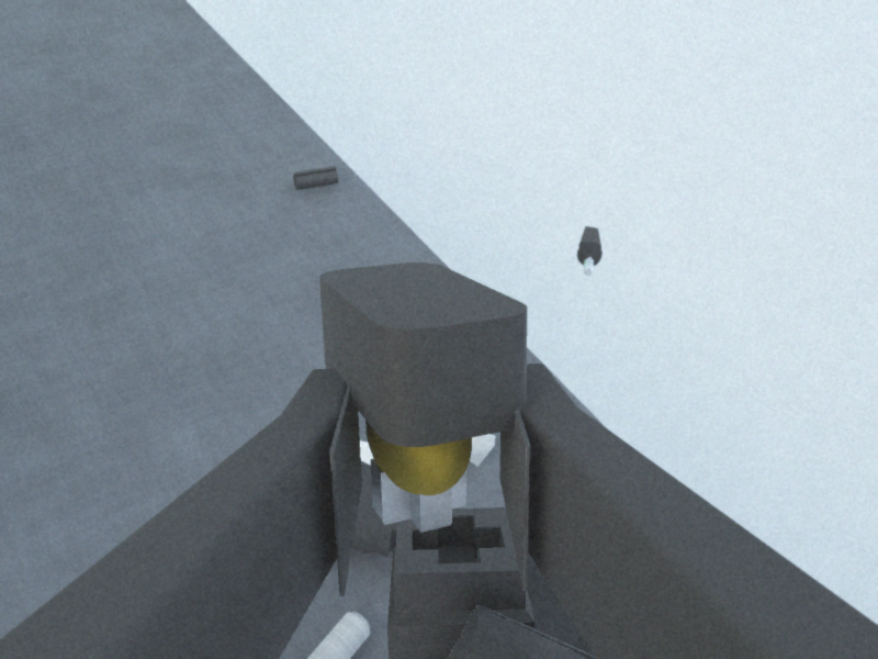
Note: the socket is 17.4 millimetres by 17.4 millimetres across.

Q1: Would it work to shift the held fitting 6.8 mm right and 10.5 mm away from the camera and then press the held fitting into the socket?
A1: No. Swing the held fitting's tail end 3° away from the camera, pivoting on its tip. Roll it 22° clockwise, as seen from its tail end. Then make that move, and guide it straight in.

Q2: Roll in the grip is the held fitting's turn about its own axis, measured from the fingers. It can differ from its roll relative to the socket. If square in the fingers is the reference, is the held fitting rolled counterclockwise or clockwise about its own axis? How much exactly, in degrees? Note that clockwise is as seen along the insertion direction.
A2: counterclockwise, 22°

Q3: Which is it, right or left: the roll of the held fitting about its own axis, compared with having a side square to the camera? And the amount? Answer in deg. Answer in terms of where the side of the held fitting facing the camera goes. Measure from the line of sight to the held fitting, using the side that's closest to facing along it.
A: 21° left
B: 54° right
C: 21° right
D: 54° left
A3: C

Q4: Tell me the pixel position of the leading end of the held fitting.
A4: (419, 507)

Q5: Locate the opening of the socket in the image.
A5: (457, 537)

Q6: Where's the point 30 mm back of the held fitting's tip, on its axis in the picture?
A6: (415, 347)

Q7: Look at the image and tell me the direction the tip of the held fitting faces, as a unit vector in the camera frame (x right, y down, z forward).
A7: [0.02, 0.96, 0.29]

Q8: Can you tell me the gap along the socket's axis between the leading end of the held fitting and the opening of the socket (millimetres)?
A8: 12.1 mm

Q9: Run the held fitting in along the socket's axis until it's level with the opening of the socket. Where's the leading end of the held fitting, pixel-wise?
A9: (421, 568)

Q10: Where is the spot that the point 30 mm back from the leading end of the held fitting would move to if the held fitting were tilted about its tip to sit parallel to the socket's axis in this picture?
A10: (415, 345)
